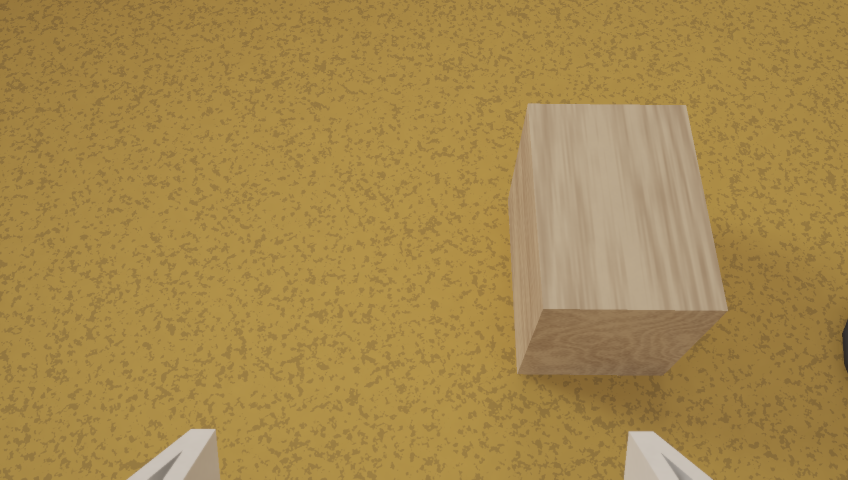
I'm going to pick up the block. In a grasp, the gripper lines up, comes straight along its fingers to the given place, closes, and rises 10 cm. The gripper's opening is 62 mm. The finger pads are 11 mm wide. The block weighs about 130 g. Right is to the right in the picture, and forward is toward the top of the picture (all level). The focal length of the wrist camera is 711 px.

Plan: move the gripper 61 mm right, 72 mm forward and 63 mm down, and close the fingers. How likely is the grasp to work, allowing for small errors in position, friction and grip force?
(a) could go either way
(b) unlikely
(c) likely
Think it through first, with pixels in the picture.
Open fingertips: [530, 237] and [753, 238]
Their height above the table: 64 mm
Way in: clear.
Between the pads: nothing. They close 2 mm short of it.
Answer: b

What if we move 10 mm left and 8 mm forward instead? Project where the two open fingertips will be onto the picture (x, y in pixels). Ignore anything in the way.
[164, 405] and [558, 407]
